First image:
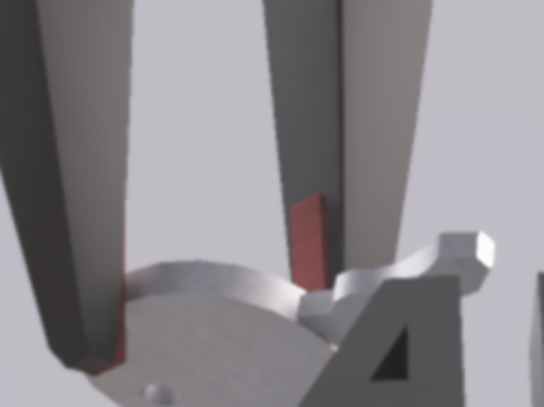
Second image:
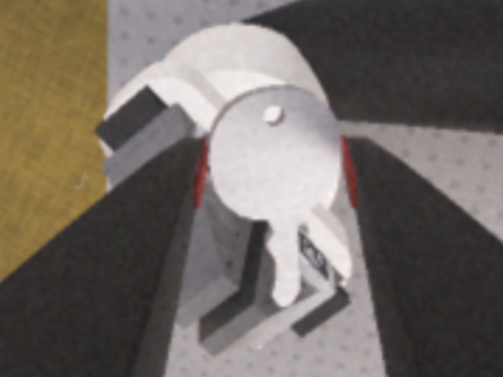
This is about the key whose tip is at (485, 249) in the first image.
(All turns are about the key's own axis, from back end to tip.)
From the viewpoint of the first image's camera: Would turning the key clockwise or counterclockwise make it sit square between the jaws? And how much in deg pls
16° counterclockwise
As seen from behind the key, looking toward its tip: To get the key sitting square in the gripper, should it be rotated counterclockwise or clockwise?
clockwise
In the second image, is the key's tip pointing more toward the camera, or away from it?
away
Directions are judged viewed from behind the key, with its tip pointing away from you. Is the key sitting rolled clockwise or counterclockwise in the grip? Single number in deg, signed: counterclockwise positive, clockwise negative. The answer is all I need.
+16
